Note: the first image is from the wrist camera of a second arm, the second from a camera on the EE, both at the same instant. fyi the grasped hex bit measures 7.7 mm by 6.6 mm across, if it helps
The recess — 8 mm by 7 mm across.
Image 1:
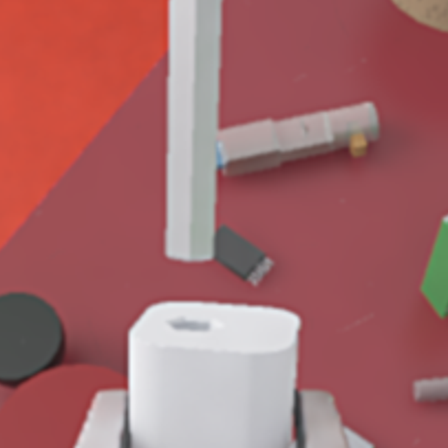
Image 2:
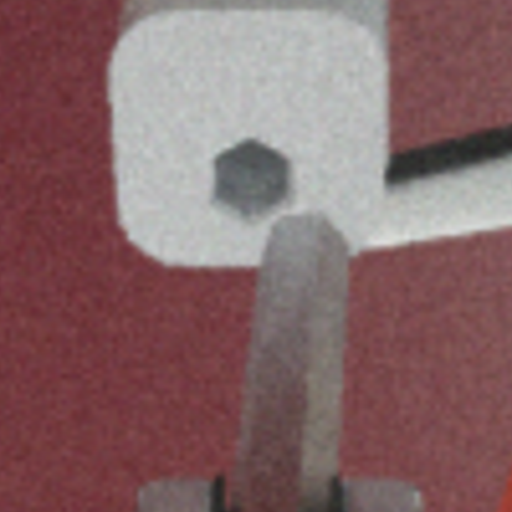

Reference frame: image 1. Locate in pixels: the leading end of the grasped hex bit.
[190, 256]
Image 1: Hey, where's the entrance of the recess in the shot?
[194, 323]
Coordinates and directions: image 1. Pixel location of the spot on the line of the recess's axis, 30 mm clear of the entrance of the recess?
[199, 123]
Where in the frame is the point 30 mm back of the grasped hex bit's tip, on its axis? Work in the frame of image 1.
[195, 35]
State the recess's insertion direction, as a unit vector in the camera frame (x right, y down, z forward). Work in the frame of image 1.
[-0.04, 0.92, 0.39]
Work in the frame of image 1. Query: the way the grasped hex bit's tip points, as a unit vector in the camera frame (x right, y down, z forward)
[-0.04, 0.93, 0.37]
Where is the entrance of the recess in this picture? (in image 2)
[250, 180]
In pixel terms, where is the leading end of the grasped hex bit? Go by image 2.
[305, 245]
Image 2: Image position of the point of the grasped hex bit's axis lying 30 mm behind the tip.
[287, 446]
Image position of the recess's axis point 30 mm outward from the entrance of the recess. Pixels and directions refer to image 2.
[233, 360]
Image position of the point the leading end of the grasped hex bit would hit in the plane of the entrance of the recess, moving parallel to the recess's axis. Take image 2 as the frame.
[308, 180]
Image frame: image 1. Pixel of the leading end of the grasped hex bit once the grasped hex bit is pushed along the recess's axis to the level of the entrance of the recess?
[188, 333]
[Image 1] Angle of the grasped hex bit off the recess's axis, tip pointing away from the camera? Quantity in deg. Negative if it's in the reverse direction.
-1
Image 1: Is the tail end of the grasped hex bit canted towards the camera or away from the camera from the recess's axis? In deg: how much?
away, 1°
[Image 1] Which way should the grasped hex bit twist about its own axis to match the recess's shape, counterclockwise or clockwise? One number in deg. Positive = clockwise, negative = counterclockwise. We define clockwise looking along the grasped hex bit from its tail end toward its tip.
-21
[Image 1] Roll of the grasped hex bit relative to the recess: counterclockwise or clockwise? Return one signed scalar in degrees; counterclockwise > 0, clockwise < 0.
-21
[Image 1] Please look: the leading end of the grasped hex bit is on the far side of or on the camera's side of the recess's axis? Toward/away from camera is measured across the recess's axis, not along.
camera's side
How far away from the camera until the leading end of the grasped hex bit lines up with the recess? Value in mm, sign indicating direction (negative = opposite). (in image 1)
5.1
